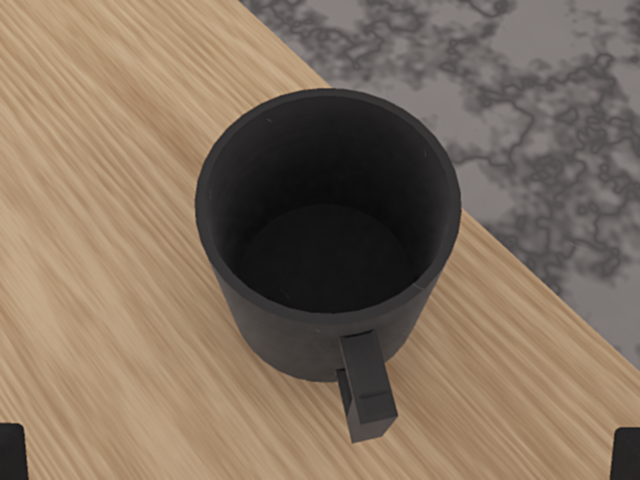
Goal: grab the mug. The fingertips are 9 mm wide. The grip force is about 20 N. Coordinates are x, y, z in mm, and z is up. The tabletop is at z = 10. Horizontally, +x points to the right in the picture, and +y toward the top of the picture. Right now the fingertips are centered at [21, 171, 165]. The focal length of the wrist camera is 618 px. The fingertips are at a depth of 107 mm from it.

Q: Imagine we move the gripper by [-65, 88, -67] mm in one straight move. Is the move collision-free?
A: Yes.

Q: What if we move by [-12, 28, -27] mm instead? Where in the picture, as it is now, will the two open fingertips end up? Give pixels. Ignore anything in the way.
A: [48, 337] and [484, 340]

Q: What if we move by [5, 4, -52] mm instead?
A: [140, 456] and [539, 459]
